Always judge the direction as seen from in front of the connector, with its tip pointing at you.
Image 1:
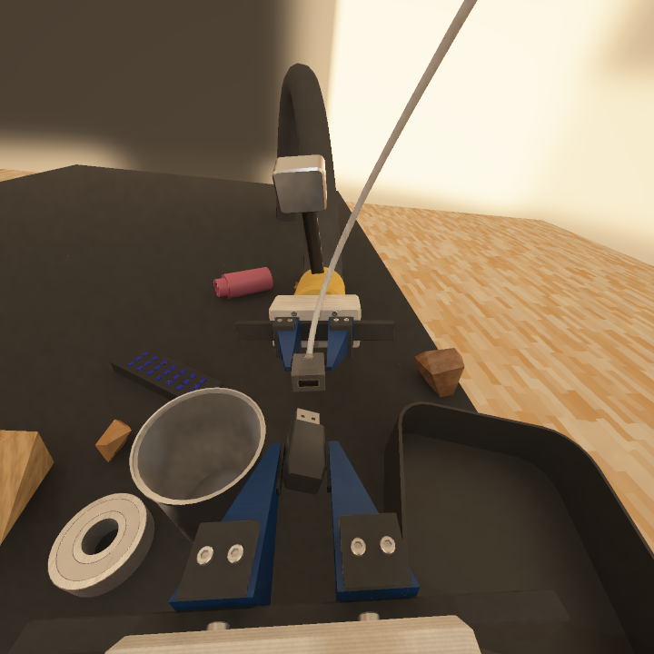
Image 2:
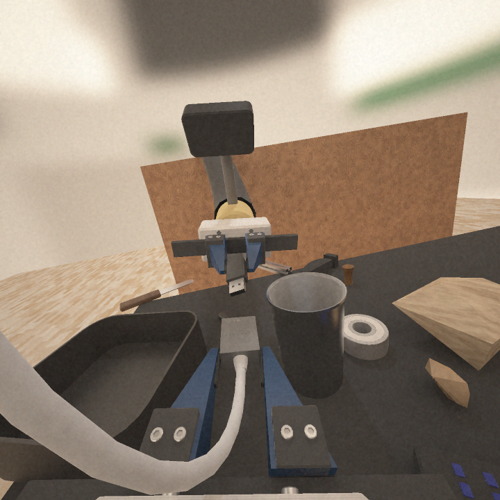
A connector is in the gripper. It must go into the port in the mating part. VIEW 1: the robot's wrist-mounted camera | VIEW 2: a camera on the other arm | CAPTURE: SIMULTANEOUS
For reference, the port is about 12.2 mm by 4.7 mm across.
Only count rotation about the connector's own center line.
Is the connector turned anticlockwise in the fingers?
Yes
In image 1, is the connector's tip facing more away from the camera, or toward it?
Away
